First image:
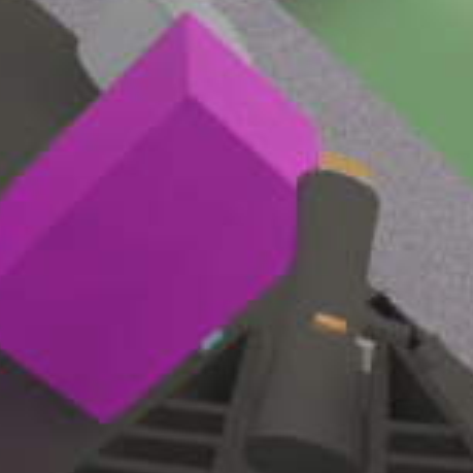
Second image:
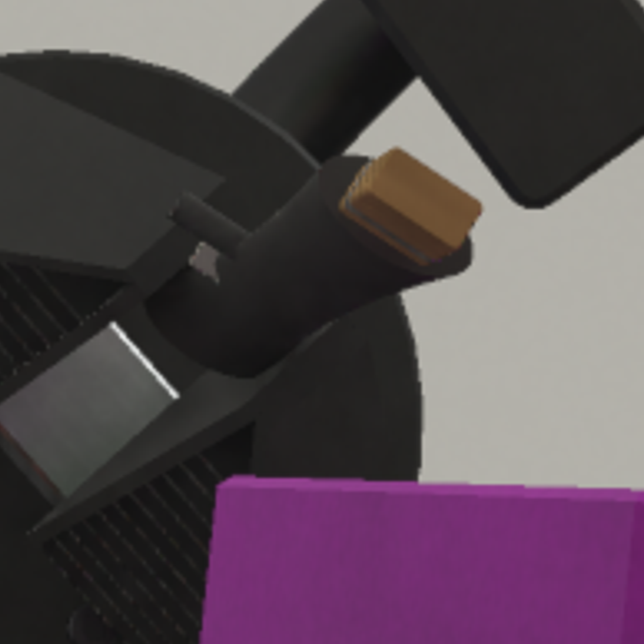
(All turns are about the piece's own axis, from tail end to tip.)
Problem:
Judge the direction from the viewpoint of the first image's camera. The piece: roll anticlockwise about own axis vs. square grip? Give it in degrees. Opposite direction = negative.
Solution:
-16

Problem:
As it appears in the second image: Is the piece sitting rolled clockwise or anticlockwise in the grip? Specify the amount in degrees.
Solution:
Anticlockwise, 16°
